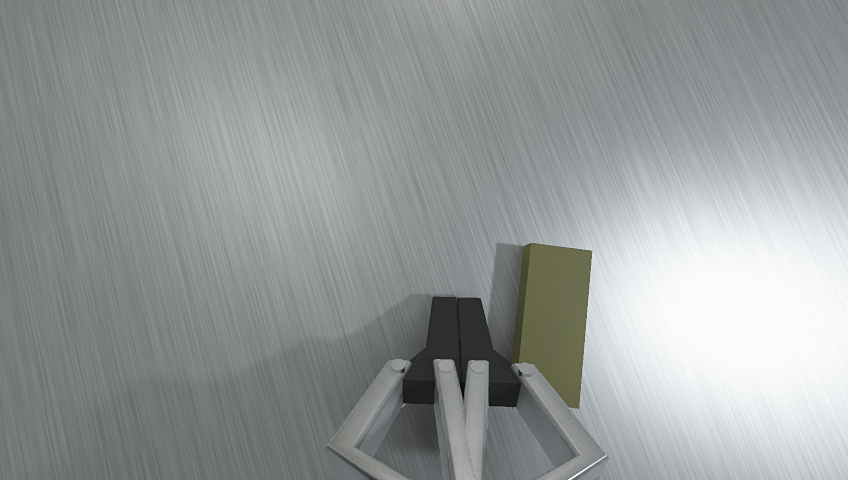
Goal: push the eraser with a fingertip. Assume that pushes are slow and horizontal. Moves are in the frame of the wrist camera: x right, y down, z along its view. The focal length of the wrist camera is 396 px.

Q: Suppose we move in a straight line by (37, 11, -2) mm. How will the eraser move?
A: It slides, and turns counterclockwise by about 20° (seen from above).

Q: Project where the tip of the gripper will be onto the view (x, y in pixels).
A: (549, 335)

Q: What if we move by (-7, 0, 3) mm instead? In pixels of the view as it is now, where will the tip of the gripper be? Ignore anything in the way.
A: (437, 307)
